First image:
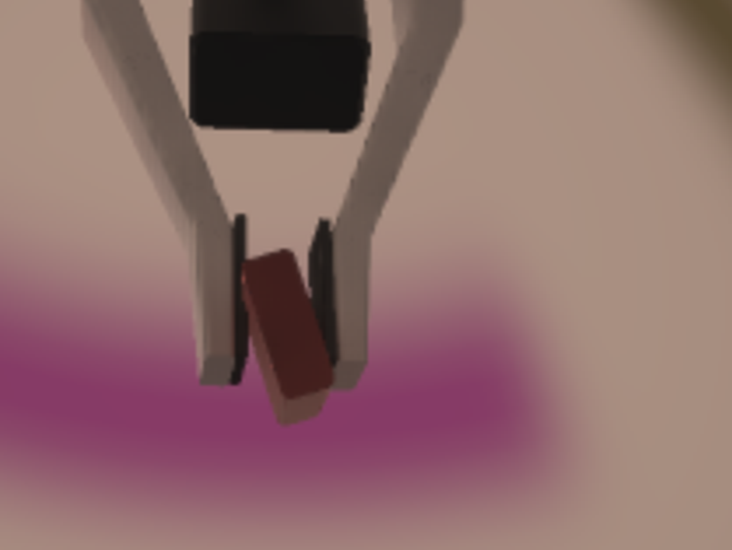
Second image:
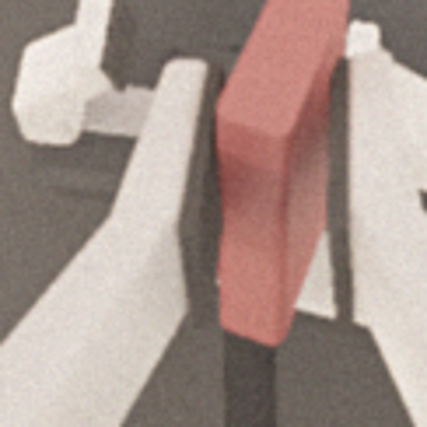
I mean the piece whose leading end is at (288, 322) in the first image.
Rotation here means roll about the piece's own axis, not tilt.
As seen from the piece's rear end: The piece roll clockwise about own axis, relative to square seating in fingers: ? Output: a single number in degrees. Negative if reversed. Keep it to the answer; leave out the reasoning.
+18

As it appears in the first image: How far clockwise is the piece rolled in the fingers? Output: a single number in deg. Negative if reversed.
-18

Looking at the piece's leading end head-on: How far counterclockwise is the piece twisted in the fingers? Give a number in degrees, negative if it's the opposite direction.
+18

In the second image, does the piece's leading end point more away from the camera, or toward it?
away

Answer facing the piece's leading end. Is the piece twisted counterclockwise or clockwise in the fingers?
counterclockwise
